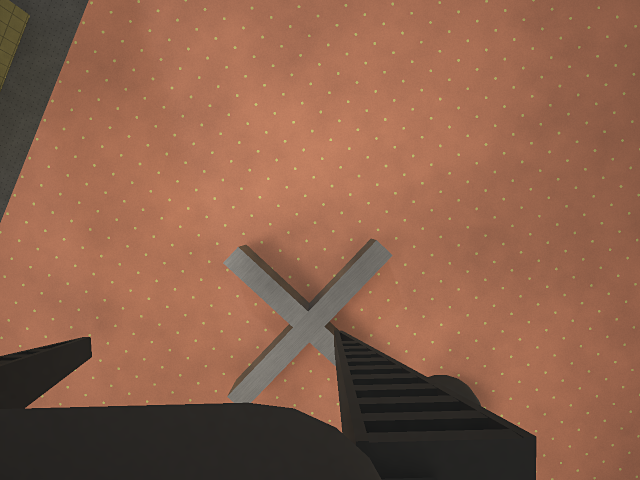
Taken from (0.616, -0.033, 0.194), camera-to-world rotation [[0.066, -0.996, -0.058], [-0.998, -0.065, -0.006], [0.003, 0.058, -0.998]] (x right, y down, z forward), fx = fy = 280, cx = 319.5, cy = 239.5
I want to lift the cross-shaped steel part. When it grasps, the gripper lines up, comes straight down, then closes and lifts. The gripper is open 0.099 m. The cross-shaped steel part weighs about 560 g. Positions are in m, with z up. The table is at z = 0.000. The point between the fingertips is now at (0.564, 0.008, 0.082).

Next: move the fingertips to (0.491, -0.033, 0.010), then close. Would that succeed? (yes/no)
no

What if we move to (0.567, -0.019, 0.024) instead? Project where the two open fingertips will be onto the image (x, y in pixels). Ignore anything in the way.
(210, 302) and (371, 298)

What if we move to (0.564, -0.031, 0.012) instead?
(235, 303) and (386, 300)

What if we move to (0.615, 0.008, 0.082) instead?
(93, 221) and (342, 215)

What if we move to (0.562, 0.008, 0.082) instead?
(91, 350) and (333, 344)

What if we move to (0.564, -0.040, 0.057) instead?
(227, 330) and (426, 325)

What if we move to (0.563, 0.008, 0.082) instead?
(91, 349) and (333, 343)

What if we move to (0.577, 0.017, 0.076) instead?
(80, 309) and (312, 303)
